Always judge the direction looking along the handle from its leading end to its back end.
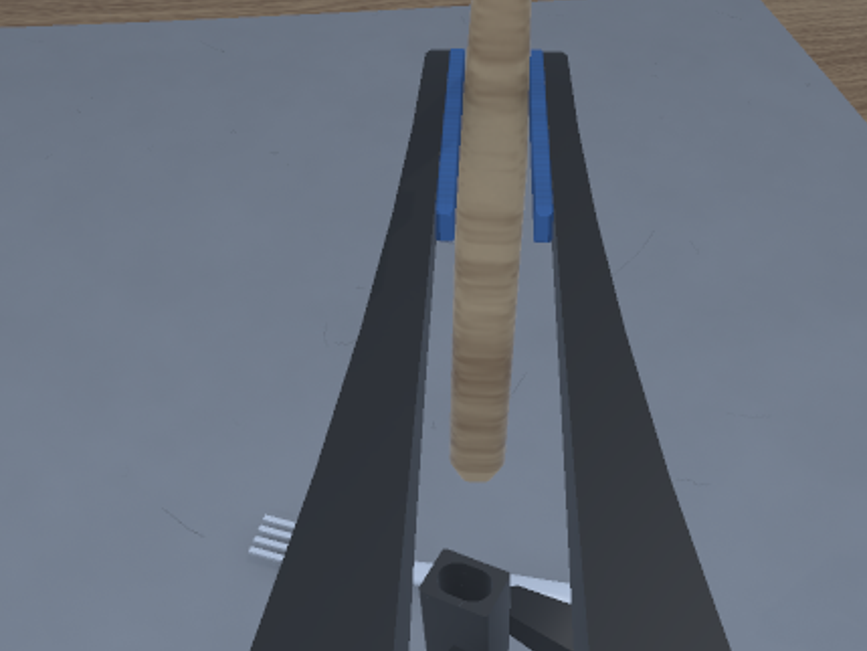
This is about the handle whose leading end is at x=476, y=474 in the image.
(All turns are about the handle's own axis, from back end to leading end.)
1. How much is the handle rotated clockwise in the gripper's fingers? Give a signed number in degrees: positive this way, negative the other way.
0
